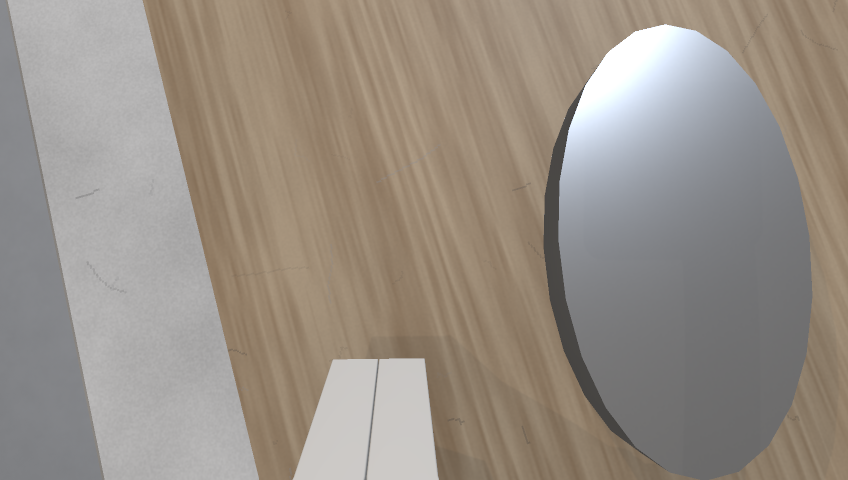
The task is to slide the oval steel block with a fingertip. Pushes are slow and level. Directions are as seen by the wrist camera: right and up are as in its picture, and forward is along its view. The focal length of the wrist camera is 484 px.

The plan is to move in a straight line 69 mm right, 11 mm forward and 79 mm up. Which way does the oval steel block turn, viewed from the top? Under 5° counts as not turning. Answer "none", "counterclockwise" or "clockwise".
clockwise

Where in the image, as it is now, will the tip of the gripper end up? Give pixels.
(658, 71)
